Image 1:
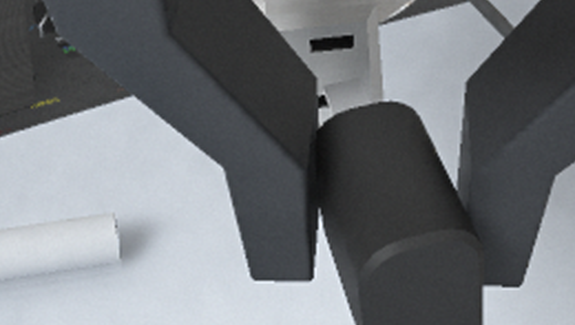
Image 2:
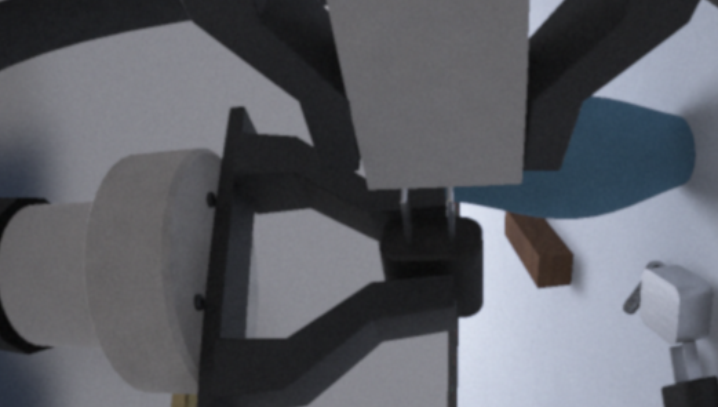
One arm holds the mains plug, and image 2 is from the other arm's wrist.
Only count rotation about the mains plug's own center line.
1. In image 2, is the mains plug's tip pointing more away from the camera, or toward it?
toward
